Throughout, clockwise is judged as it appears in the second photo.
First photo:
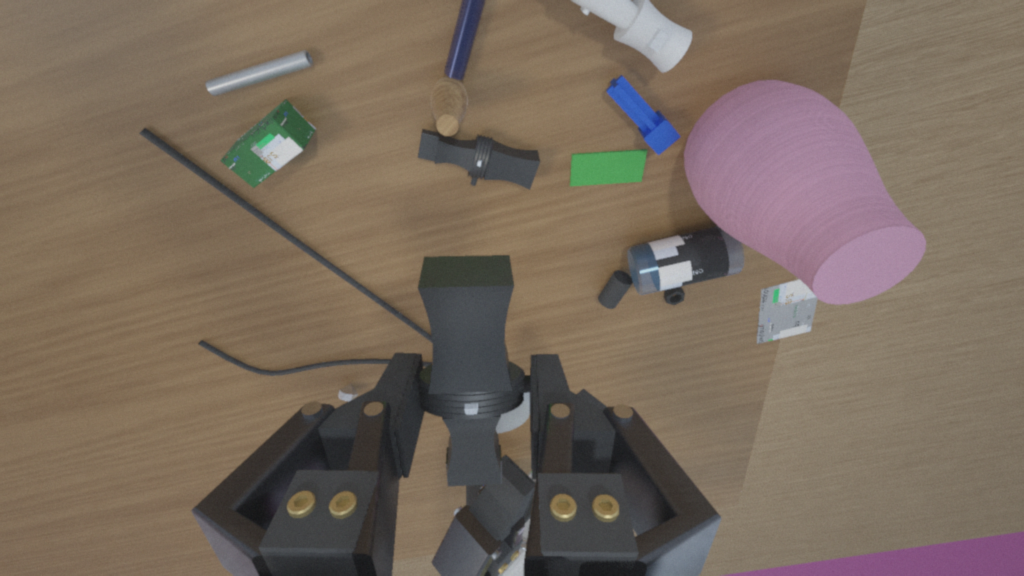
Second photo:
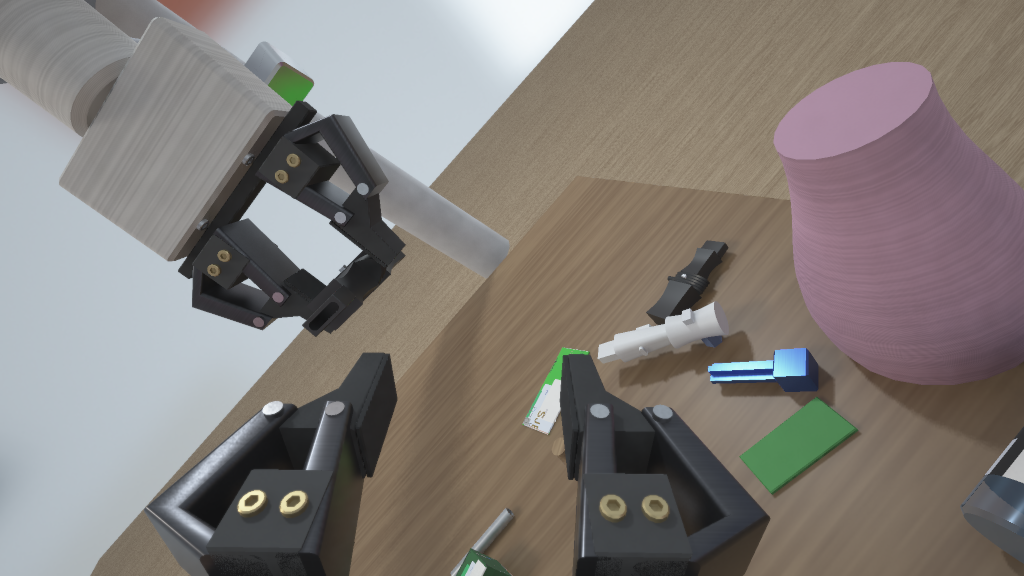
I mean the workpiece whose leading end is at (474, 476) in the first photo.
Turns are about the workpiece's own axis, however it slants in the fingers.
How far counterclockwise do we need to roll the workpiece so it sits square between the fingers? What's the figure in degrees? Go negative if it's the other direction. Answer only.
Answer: 5
